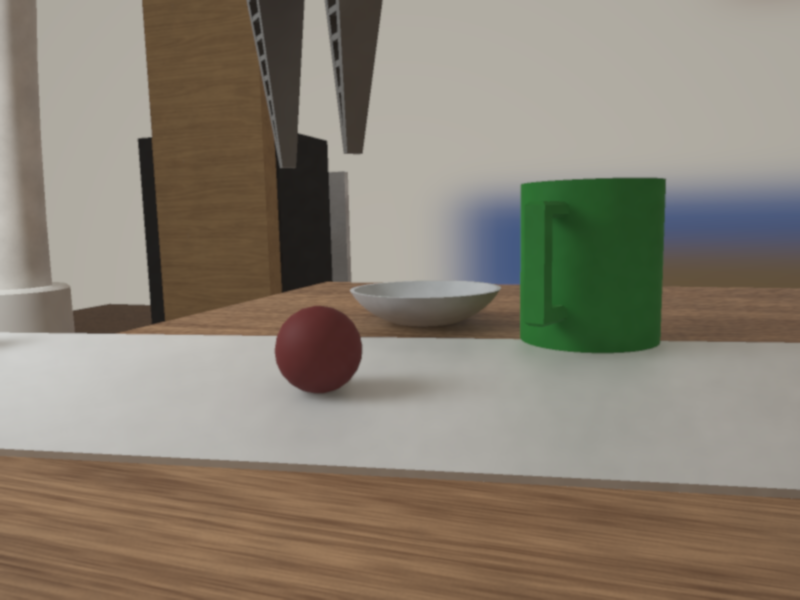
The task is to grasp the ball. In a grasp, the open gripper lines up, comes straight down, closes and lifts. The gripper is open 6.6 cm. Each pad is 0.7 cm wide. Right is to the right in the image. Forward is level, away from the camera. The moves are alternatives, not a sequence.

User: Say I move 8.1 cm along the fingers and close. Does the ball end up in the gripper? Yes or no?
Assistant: Yes

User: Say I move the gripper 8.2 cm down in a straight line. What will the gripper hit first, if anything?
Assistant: Nothing

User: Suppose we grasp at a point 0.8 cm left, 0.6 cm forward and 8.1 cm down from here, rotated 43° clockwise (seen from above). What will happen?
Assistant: It's held firmly, and lifts cleanly.

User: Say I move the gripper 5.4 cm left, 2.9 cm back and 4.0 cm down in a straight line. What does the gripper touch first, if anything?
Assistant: Nothing

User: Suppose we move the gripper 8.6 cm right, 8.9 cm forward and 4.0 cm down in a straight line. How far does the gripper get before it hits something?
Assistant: About 12.3 cm

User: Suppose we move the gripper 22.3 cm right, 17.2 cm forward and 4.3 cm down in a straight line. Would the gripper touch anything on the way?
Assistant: Yes

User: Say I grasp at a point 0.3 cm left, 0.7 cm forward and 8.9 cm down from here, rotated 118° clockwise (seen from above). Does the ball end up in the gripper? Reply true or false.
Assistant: true

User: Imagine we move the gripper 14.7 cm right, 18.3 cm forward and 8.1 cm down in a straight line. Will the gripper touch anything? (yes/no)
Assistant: yes

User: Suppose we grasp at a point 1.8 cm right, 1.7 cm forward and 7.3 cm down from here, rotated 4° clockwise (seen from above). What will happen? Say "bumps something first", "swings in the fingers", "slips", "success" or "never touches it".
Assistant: never touches it

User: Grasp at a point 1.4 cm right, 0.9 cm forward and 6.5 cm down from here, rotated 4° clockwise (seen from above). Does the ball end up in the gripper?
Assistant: No

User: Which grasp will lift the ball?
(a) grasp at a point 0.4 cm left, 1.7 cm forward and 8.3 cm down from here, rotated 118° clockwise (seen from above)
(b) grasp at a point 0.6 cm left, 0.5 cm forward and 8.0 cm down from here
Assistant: (b)

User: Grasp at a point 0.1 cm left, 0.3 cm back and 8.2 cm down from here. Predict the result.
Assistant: It's held firmly, and lifts cleanly.

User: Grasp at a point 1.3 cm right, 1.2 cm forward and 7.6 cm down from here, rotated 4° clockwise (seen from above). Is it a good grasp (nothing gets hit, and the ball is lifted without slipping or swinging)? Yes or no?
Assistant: No

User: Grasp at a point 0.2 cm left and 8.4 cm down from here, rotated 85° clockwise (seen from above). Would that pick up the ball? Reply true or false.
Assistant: true
